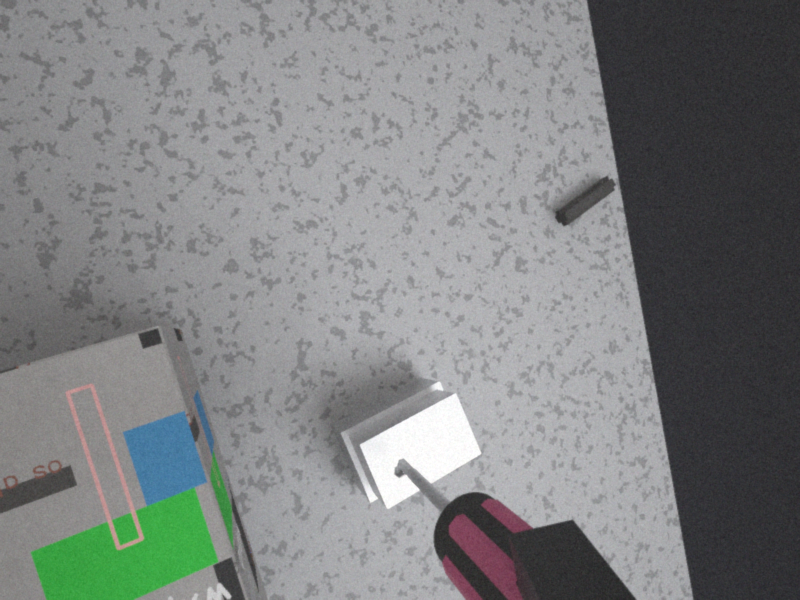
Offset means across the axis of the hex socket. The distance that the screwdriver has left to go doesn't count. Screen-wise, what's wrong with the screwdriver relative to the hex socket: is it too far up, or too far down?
It's too far up on the screen.

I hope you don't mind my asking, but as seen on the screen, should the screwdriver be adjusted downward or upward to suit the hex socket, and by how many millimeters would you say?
Downward, 5 mm

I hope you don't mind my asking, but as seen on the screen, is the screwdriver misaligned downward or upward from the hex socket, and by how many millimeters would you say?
Upward, 5 mm

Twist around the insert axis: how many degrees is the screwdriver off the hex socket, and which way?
10°, clockwise

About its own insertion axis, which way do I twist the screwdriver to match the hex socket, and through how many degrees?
Counterclockwise, through 10 degrees.

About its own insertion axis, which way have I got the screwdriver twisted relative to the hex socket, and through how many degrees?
Clockwise, through 10 degrees.

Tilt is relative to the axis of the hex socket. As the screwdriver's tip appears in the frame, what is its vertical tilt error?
Tip tilted up

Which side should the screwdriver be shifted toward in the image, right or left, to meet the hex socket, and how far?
Right, 3 mm
